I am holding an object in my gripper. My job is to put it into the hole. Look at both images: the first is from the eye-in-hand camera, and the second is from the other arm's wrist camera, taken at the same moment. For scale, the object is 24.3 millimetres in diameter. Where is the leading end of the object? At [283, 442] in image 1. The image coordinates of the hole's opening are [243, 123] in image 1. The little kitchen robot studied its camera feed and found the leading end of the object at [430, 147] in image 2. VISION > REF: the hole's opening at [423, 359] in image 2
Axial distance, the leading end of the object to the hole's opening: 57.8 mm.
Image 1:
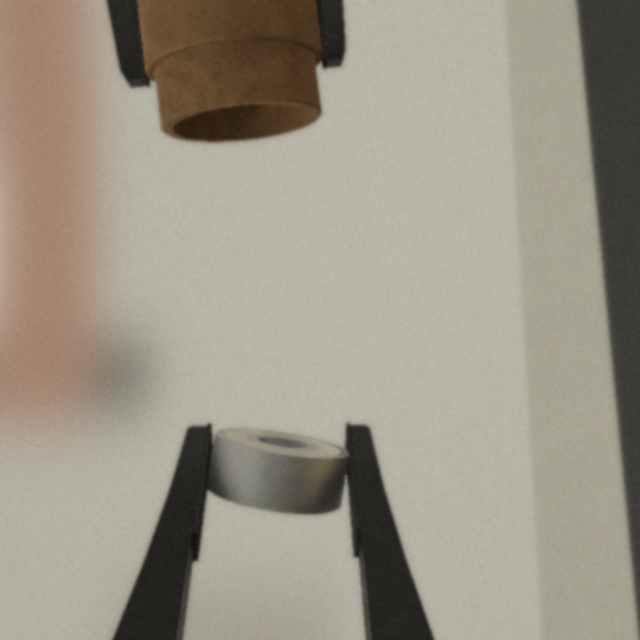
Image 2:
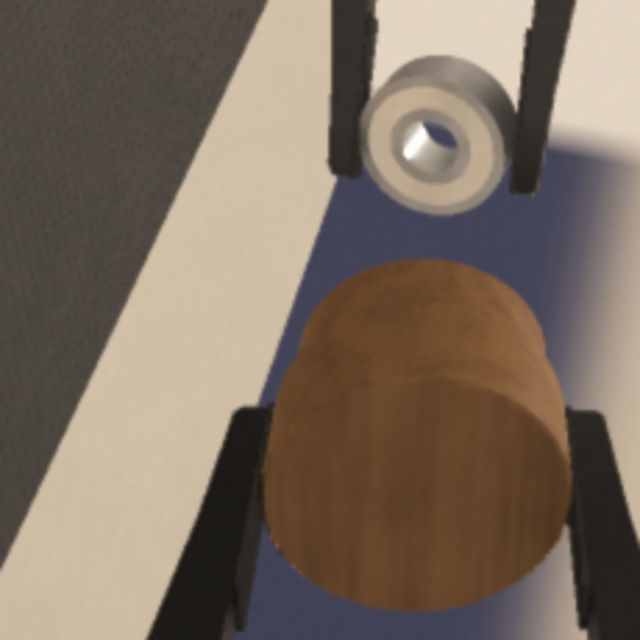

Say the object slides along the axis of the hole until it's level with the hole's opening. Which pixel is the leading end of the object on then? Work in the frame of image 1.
[244, 127]

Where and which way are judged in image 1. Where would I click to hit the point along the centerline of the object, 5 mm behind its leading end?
[278, 470]

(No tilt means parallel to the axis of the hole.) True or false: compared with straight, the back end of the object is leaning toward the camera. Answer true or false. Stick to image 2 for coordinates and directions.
false

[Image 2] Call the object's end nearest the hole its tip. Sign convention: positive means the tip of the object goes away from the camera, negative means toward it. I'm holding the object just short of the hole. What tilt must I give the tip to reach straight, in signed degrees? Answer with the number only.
2

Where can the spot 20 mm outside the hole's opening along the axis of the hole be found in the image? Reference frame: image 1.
[256, 232]

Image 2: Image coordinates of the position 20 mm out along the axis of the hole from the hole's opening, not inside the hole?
[426, 265]

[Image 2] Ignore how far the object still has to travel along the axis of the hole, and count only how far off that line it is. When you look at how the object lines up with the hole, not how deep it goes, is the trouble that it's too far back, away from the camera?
Yes

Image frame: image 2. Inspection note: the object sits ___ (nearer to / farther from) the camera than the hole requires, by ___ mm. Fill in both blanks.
Farther from, 3 mm

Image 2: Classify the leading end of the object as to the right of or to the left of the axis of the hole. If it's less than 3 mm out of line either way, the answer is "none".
none

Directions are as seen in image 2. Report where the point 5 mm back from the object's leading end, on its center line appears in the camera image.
[440, 133]

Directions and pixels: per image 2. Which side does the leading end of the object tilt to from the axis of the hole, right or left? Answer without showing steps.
left

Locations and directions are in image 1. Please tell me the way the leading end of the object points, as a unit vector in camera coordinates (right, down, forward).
[0.17, -0.98, 0.10]

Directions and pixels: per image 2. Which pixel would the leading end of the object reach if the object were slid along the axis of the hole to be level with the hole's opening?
[421, 377]

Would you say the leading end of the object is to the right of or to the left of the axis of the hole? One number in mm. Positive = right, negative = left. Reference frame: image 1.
0
